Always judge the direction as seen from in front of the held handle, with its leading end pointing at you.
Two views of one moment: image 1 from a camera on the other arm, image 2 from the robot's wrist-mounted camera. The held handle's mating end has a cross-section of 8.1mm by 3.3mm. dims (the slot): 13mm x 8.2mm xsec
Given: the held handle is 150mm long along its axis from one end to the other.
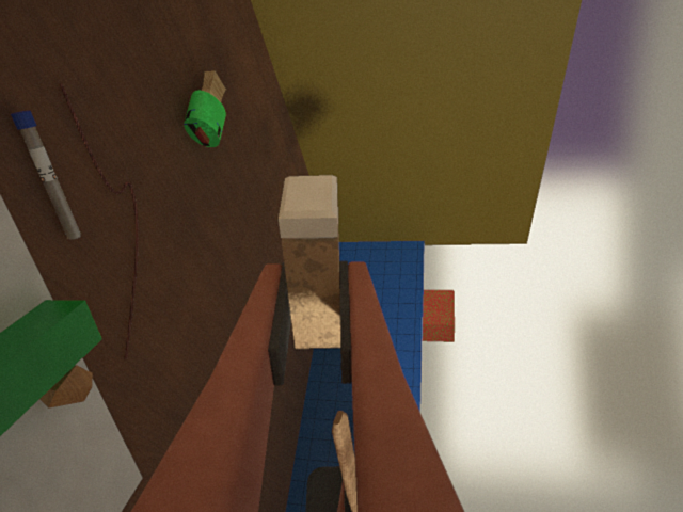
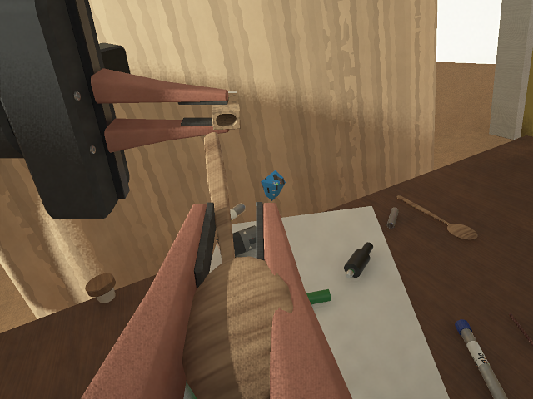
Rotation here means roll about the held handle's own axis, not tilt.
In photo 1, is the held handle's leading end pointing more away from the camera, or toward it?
Toward
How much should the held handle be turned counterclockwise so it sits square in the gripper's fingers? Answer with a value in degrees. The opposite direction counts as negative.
22
